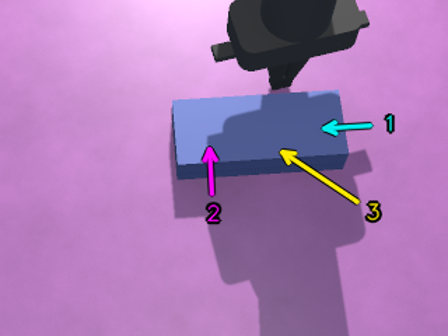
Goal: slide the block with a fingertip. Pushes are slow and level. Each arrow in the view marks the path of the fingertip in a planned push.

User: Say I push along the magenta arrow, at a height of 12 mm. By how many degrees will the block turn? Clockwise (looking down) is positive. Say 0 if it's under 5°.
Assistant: 18

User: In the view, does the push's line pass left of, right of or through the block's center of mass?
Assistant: Left of it

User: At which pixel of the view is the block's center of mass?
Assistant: (257, 134)

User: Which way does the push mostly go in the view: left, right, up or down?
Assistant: up
